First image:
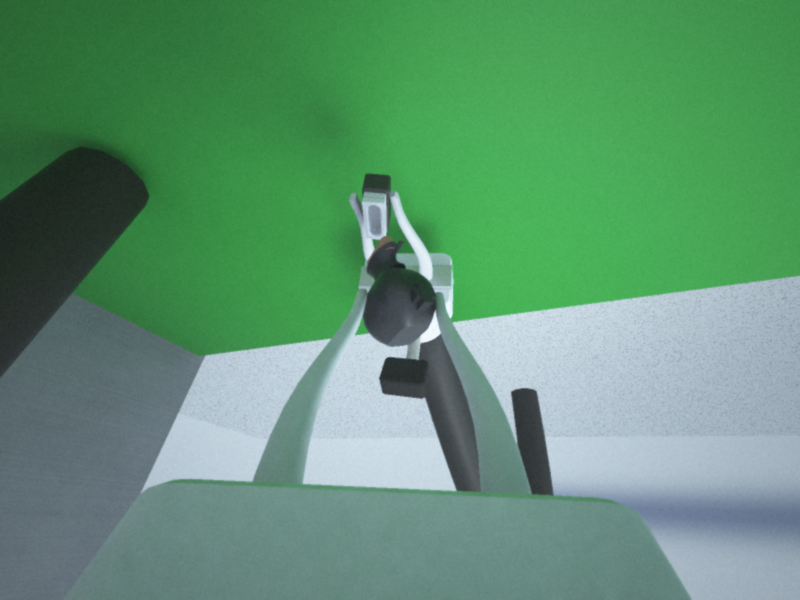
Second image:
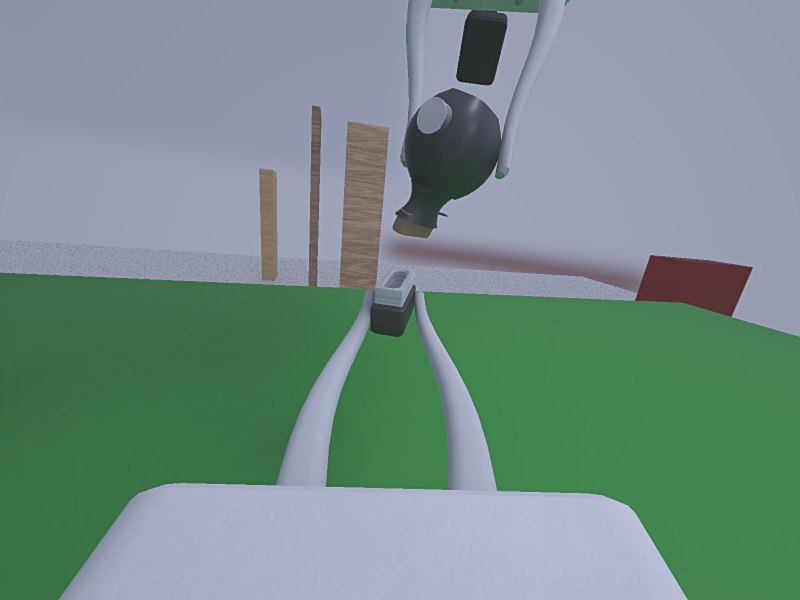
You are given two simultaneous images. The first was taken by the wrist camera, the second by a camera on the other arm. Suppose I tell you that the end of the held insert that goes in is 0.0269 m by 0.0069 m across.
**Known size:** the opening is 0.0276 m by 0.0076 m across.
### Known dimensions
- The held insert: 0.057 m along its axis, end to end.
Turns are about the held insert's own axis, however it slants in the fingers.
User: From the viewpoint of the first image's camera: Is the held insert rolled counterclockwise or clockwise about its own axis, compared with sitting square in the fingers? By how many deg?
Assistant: 28 degrees clockwise
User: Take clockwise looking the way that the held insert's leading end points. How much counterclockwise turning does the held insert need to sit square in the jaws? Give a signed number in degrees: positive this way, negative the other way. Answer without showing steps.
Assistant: 28
